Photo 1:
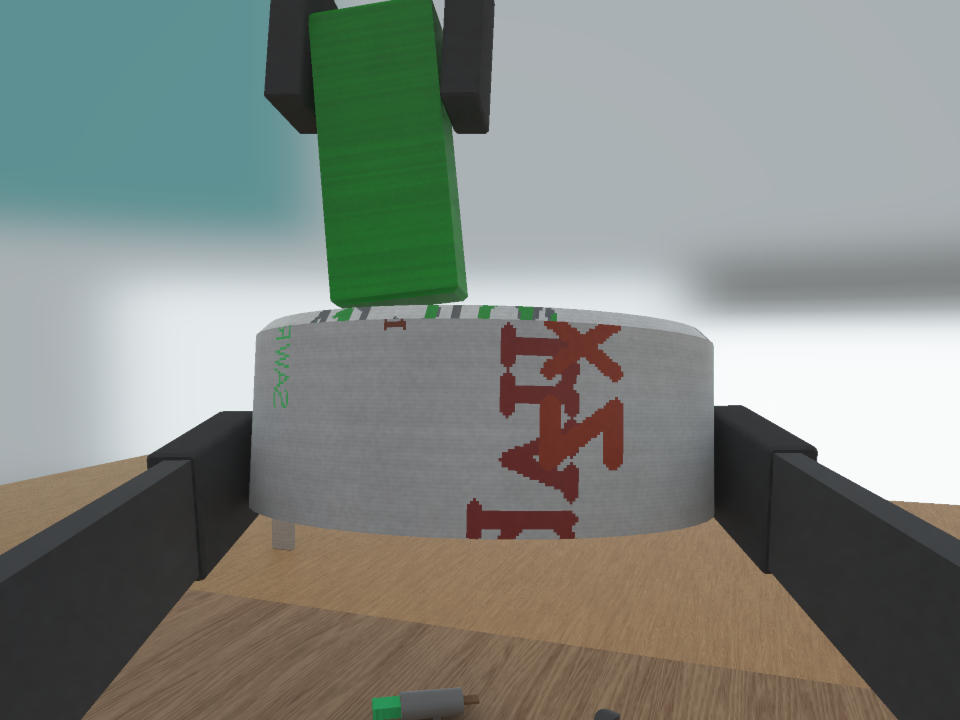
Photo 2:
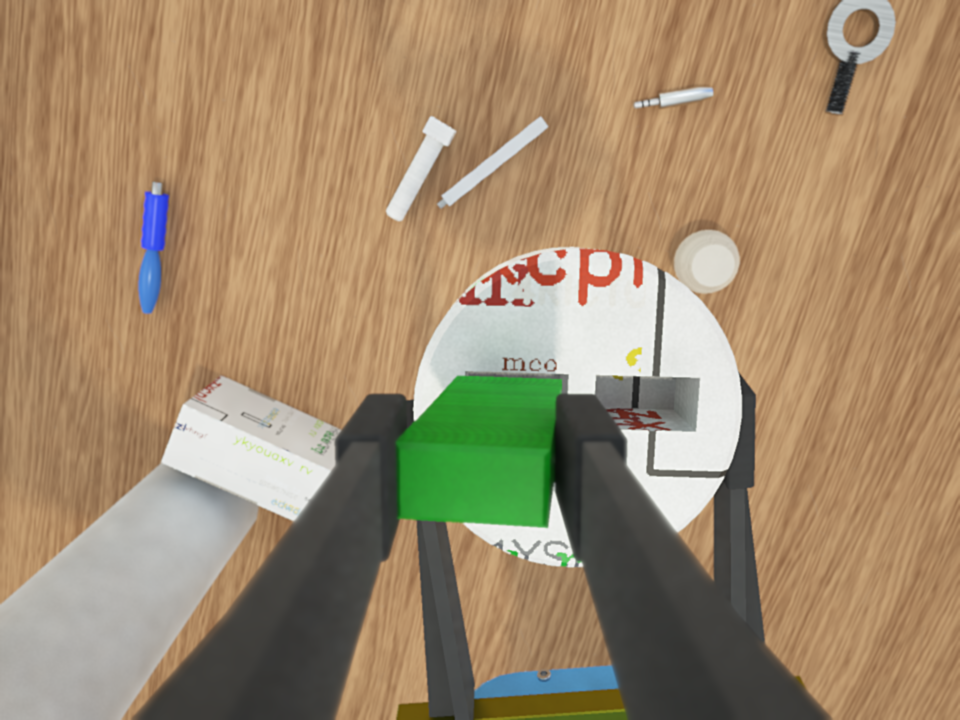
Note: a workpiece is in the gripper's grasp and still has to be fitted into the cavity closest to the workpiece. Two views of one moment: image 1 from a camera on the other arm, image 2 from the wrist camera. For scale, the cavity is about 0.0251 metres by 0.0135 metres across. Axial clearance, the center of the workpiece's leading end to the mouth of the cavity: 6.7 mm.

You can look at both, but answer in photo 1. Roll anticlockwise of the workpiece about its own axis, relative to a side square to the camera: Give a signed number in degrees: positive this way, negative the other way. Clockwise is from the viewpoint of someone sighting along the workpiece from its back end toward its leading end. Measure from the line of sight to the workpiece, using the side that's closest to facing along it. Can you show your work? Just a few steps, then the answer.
Across its leading end, its midline runs from (346, 310) to (459, 296)
Square to the camera, that would run from (343, 308) to (459, 299)
So it's rolled about 13° clockwise
So: -13
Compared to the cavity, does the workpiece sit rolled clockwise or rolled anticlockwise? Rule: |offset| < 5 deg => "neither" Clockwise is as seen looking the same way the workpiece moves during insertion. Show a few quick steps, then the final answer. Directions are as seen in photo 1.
Across its leading end, its midline runs from (346, 310) to (459, 296)
Matched to the cavity, that would run from (346, 310) to (458, 296)
So it's rolled about 1° anticlockwise
So: neither
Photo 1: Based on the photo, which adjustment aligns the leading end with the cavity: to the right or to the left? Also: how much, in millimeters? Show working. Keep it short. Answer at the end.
Leading end at (402, 303), cavity at (409, 337)
Gap along the axis ≈ 6.7 mm
Pushed straight in, it lands at (401, 337)
Its miss has a component of 8.2 px to the left
Scale that way ≈ 5.22 px/mm
Offset = 8.2 / 5.22 = 1.6 mm
So: Right, 1.6 mm
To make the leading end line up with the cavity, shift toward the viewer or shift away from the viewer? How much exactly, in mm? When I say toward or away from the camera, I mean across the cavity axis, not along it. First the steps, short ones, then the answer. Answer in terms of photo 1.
Photo 1: leading end at (402, 303), cavity at (409, 337)
Photo 2: leading end at (509, 403), cavity at (515, 399)
Let g be the gap along the axis, d the offset away from photo 1's camera, and s the offset to the right in photo 1
s ≈ -1.6 mm
In photo 1 it looks 6.5 mm out along the axis: 0.99 g - 0.1 d = 6.5
In photo 2 it looks 0.7 mm out along the axis: 0.22 g - 0.97 d - 0.12 s = 0.7
Solving: g = 6.7 mm, d = 1.0 mm
So: Toward, 1.0 mm
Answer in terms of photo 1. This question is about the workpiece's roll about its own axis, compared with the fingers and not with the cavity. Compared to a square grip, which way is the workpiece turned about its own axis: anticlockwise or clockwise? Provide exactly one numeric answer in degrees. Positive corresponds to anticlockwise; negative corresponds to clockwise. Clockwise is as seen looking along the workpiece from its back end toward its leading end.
-1
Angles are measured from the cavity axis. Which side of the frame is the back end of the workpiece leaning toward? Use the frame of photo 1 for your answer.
Left
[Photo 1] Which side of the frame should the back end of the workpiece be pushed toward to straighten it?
Right
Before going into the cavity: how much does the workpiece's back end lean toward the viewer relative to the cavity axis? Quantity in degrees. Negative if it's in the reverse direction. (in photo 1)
-1
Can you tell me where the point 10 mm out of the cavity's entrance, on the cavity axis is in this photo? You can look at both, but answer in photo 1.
(410, 286)
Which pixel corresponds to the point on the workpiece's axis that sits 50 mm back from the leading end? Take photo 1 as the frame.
(380, 56)
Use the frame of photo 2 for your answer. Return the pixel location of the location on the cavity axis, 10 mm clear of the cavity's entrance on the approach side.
(516, 409)
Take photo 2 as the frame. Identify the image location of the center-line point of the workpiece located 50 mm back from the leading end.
(478, 470)
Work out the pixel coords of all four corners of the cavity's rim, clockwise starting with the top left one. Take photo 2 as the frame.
(464, 371), (568, 373), (566, 428), (463, 425)
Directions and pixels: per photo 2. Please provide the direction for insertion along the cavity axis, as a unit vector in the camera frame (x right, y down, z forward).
[0.03, -0.17, 0.99]
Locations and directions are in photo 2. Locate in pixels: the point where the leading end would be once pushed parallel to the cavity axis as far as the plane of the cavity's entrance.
(508, 397)
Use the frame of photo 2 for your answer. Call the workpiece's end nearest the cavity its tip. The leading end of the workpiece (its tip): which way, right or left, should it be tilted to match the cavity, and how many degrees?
Left, 7°
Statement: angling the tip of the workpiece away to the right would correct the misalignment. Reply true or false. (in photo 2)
false
